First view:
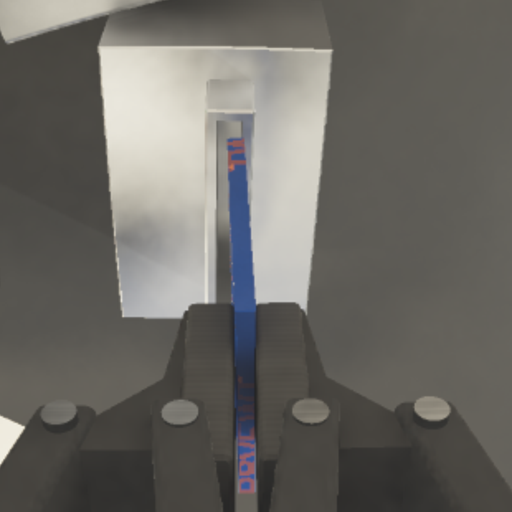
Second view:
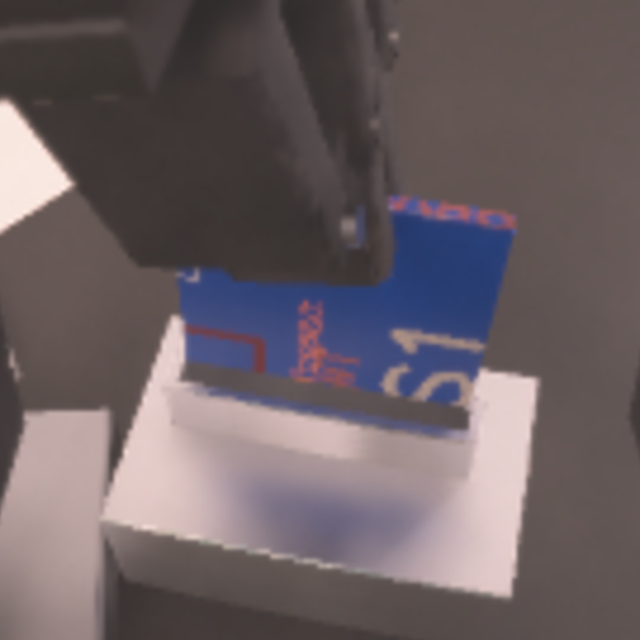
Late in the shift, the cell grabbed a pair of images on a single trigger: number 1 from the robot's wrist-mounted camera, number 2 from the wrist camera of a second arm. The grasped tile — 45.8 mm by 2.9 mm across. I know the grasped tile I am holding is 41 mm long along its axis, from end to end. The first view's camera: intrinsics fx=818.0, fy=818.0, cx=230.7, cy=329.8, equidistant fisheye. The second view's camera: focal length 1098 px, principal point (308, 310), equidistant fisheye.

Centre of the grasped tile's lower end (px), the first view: (237, 239)
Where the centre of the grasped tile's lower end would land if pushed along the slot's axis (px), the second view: (328, 385)
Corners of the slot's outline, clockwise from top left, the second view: (185, 358), (471, 408), (467, 432), (177, 380)
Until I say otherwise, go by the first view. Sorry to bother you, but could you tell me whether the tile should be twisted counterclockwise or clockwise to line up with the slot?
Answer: Clockwise
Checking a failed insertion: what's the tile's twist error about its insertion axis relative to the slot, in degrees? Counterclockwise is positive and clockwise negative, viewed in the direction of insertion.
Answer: 2°
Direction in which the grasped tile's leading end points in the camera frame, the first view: [-0.03, -0.73, 0.68]
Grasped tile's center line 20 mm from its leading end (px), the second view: (334, 296)
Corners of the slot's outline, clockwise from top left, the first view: (216, 120), (242, 121), (236, 320), (215, 319)
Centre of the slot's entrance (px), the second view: (323, 394)
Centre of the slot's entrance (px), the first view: (227, 229)
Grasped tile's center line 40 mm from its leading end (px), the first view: (246, 410)
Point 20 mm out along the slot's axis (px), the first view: (226, 301)
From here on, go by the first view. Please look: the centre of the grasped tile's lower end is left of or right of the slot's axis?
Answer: Right
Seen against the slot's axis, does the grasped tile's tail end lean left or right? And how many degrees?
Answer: Right, 2 degrees
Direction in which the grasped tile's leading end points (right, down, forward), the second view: [-0.03, 0.62, 0.78]
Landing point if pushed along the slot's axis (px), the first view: (237, 231)
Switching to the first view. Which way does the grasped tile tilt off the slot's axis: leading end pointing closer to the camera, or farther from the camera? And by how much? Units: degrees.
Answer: Closer, 2 degrees
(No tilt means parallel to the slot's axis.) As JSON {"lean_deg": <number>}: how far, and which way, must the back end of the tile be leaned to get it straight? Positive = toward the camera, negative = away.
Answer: {"lean_deg": 2}
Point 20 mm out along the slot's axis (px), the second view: (322, 319)
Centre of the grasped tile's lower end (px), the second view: (327, 377)
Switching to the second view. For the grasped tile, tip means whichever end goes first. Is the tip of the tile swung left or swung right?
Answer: It's swung left.
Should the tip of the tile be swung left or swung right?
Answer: It should be swung right.
